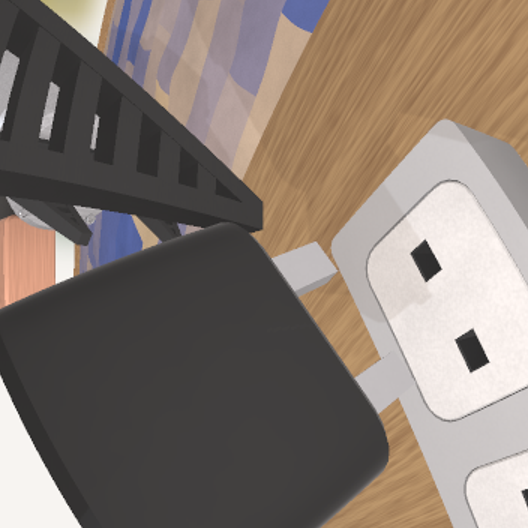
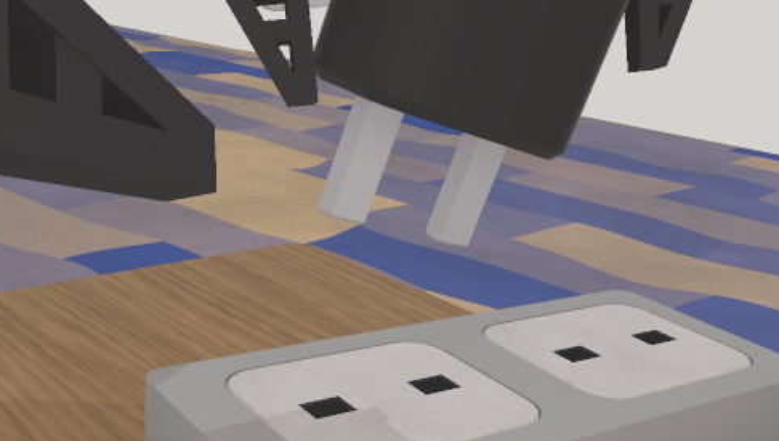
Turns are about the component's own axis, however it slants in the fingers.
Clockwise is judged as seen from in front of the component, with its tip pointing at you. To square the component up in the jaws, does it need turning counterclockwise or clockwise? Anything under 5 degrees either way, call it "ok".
Counterclockwise

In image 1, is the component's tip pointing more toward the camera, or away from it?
Away

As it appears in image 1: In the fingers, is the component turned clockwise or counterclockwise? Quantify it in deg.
Counterclockwise, 25 degrees

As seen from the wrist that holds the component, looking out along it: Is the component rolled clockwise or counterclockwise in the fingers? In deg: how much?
Counterclockwise, 25 degrees

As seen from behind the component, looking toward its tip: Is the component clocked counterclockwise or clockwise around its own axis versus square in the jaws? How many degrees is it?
Counterclockwise, 25 degrees
